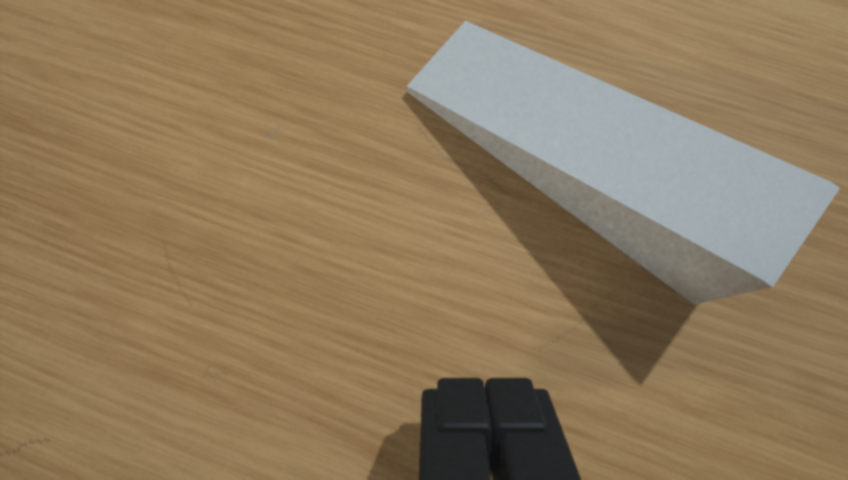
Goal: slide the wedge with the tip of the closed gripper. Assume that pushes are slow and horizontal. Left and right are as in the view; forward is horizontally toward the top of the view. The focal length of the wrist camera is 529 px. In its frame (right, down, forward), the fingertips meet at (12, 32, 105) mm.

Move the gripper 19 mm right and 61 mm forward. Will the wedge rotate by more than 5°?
Yes.

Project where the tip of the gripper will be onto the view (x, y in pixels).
(562, 118)

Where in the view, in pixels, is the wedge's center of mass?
(625, 170)

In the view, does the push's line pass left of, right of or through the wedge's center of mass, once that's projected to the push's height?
Left of it

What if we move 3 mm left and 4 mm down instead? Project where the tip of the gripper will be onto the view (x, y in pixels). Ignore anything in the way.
(468, 401)
